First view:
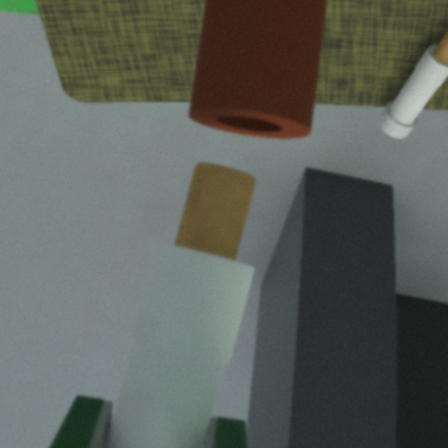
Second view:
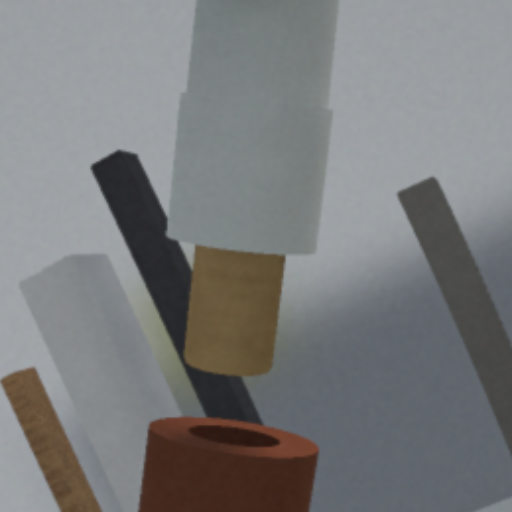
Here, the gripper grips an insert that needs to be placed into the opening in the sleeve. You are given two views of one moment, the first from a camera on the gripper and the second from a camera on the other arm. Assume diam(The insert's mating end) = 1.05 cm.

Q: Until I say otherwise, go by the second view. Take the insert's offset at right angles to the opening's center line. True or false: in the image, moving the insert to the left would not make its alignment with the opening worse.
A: False

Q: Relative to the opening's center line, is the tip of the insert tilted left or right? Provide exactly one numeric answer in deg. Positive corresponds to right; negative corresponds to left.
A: 1

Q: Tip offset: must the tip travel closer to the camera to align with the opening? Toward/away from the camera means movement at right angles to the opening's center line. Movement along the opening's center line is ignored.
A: No

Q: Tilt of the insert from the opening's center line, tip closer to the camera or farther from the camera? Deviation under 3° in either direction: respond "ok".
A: Farther

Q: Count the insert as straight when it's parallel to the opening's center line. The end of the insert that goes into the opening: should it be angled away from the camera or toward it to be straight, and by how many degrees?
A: Toward the camera, 6°
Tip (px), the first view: (226, 170)
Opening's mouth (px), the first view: (249, 124)
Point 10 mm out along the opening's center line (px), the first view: (241, 181)
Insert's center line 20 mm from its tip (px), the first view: (196, 286)
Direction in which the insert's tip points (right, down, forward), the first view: [0.25, -0.97, -0.08]
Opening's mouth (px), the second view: (234, 435)
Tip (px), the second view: (227, 364)
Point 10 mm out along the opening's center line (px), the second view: (245, 355)
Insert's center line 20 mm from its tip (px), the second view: (246, 196)
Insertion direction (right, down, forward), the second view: [-0.13, 0.96, 0.27]
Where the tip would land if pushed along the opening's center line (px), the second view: (217, 437)
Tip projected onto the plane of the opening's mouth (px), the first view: (233, 120)

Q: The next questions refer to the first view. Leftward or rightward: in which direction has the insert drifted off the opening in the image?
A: Leftward
